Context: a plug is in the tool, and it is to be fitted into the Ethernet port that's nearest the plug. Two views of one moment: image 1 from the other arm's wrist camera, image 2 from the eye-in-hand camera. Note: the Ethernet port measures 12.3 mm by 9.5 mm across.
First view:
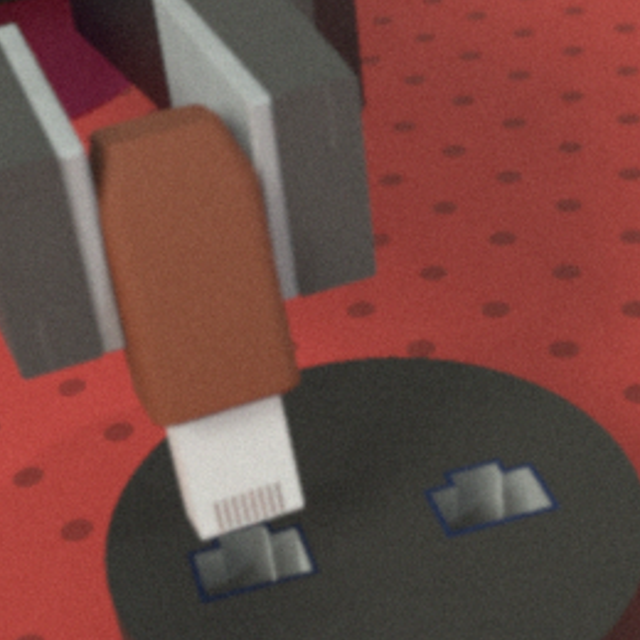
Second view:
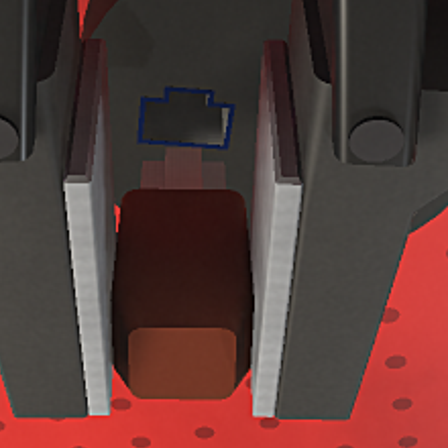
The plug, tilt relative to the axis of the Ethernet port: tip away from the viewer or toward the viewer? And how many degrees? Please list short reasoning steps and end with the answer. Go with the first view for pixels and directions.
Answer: If it were straight, the plug would be seen about 49° from end-on
It's seen about 62° from end-on
Its rear end leans 62 - 49 = 13° away from the viewer, so its tip points toward the viewer
Final answer: 13° toward
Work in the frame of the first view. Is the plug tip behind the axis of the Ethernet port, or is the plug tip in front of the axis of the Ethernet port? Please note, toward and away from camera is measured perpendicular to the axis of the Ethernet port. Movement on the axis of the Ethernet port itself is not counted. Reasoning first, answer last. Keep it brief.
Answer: The first view: tip at (245, 511), Ethernet port at (252, 562)
The second view: tip at (183, 180), Ethernet port at (185, 123)
Let g be the gap along the axis, d the offset away from the first view's camera, and s the offset to the right in the first view
s ≈ 0.3 mm
In the first view it looks 5.6 mm out along the axis: 0.73 g + 0.68 d = 5.6
In the second view it looks 8.4 mm out along the axis: 0.61 g - 0.78 d + 0.16 s = 8.4
Solving: g = 10.2 mm, d = -2.7 mm
Final answer: in front
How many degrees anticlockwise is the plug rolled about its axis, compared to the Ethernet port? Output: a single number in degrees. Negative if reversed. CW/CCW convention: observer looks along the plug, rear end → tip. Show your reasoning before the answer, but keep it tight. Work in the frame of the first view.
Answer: Across its tip, its midline runs from (195, 528) to (294, 495)
Matched to the Ethernet port, that would run from (194, 526) to (295, 497)
So it's rolled about 5° anticlockwise
Final answer: 5
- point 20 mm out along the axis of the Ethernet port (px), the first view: (227, 427)
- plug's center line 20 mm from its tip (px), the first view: (206, 346)
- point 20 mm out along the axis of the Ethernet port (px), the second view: (184, 212)
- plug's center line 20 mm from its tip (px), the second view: (182, 251)
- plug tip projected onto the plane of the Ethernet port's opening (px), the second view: (183, 137)
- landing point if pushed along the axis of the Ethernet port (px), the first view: (257, 578)
